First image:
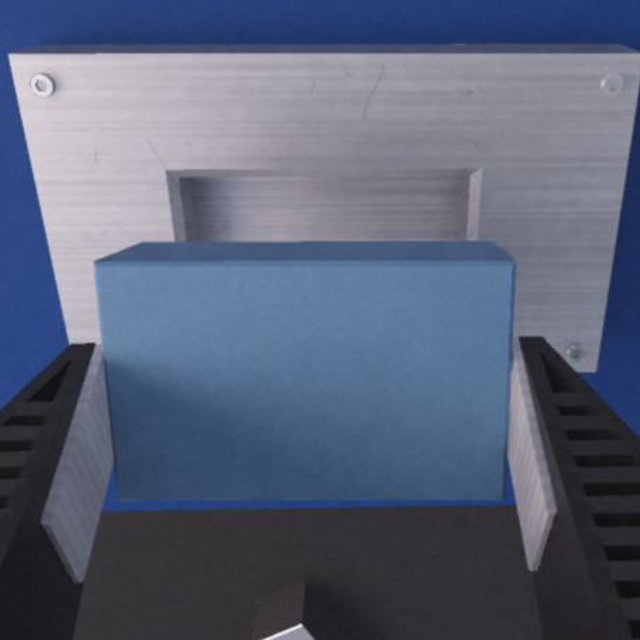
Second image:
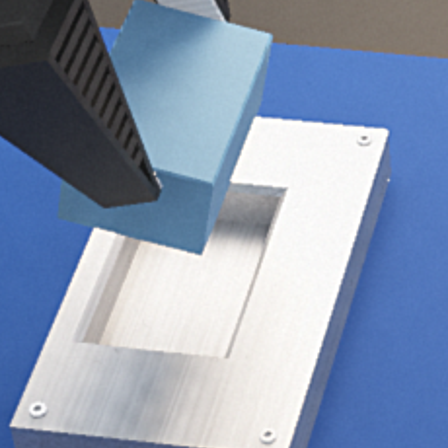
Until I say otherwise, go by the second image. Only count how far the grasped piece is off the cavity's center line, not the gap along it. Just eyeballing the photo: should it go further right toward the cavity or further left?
It should go further right.
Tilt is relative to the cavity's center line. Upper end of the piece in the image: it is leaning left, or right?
right
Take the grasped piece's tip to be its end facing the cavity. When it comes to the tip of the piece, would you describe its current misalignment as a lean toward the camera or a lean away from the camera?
Away
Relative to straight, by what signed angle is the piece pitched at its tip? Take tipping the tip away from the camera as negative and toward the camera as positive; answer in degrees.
-4°
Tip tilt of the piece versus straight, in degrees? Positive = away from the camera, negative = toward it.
+4°
